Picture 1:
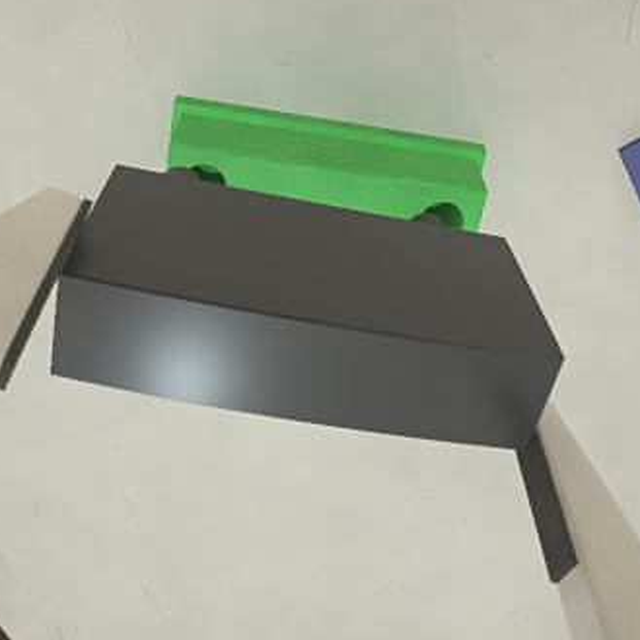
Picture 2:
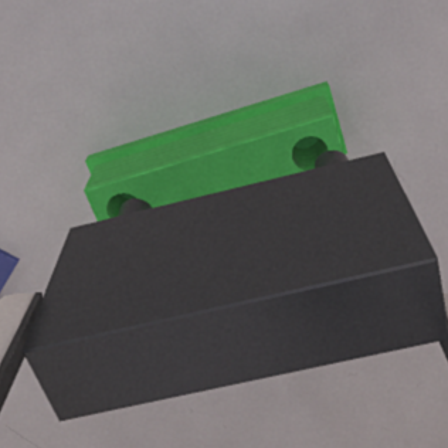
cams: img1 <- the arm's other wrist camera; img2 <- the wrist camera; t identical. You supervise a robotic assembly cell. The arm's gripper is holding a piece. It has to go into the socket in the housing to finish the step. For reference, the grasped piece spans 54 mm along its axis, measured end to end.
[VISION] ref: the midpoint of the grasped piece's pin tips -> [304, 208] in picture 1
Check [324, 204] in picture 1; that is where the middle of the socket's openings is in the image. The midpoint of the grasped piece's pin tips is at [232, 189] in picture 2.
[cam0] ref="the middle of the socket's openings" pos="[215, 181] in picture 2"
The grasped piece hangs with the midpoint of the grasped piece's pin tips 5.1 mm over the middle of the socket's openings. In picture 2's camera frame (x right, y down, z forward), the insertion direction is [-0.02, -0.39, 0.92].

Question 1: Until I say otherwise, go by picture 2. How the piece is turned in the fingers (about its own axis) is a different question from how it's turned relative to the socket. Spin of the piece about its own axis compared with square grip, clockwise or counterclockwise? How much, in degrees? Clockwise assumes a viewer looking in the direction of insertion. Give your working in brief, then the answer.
Across its leading end, its midline runs from [121, 216] to [348, 160]
Square in the fingers, that would run from [115, 189] to [350, 188]
So it's rolled about 15° counterclockwise
Final answer: counterclockwise, 15 degrees
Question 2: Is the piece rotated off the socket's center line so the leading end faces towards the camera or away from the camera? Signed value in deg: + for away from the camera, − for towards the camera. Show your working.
If it were straight, the piece would be seen about 24° from end-on
It's seen about 28° from end-on
Its tail end leans 28 - 24 = 4° away from the camera, so its leading end points towards the camera
Final answer: -4
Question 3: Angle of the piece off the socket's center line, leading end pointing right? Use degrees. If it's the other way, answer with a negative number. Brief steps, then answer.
Leading end at [232, 189]
50 mm back along its center line: [235, 328]
If it were straight, that would be at [236, 311]
The difference has a component of 0.7 px left
At about 6.01 px/mm, that's 0.7 / 6.01 = 0.1 mm
Its tail end leans asin(0.1 / 50) = 0° that way
Final answer: 0
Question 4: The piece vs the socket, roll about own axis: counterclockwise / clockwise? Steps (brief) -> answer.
Across its leading end, its midline runs from [121, 216] to [348, 160]
Matched to the socket, that would run from [123, 220] to [347, 156]
So it's rolled about 3° clockwise
Final answer: clockwise
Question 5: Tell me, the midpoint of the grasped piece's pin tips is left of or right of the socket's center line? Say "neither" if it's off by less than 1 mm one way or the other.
right
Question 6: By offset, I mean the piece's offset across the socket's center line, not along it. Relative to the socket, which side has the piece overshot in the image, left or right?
Right
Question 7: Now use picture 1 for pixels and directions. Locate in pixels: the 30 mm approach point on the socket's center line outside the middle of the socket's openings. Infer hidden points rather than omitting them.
[323, 286]
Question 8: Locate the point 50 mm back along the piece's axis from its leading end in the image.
[307, 356]
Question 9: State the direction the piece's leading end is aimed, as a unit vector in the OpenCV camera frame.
[-0.02, -0.34, 0.94]
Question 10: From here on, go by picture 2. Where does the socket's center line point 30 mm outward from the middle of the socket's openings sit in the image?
[214, 241]
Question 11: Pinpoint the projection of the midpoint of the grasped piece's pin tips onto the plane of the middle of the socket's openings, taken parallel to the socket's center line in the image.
[232, 180]
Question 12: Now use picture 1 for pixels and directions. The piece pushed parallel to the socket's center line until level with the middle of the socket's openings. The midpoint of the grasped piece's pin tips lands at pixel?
[304, 197]
